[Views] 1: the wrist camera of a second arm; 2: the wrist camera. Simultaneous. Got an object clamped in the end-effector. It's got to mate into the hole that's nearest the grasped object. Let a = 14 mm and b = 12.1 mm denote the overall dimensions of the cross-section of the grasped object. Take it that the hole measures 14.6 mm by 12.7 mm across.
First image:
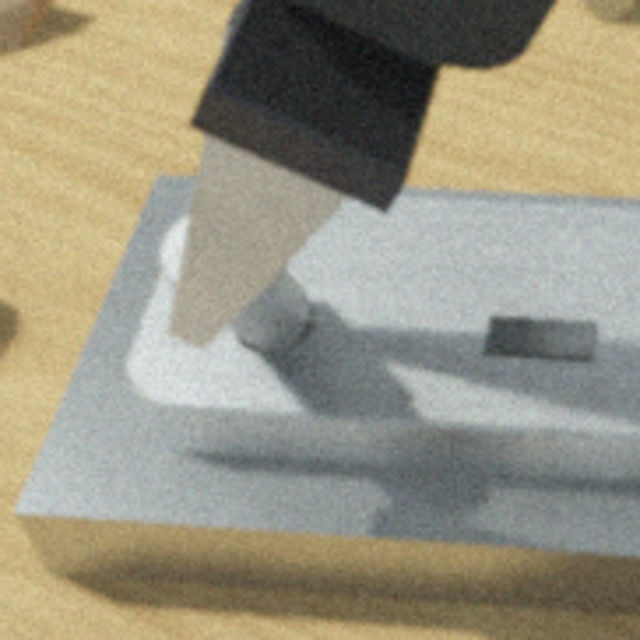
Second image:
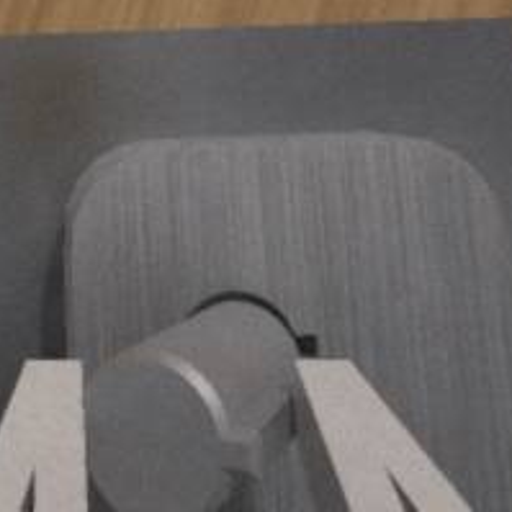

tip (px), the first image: [273, 312]
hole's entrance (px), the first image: [275, 323]
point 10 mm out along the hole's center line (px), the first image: [263, 278]
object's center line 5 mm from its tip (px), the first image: [261, 302]
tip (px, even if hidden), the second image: [242, 366]
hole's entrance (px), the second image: [237, 357]
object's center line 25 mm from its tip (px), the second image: [163, 430]
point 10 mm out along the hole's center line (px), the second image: [259, 389]
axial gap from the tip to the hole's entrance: 2.4 mm
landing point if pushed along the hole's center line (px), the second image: [238, 358]
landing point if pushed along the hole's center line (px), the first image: [276, 323]
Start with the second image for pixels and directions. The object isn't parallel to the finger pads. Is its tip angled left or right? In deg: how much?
right, 25°
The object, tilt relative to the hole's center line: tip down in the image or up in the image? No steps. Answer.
down
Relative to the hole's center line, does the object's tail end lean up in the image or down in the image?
up
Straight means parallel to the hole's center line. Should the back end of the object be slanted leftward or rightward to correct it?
It should be slanted rightward.
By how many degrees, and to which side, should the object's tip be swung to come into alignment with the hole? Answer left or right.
25 degrees, left
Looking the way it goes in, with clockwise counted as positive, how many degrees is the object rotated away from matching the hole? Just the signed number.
+2
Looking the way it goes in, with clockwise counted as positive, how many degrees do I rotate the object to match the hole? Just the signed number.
-2
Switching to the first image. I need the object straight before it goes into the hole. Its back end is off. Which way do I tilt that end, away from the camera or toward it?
Away from the camera.
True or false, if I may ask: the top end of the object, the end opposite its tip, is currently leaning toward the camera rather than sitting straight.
True
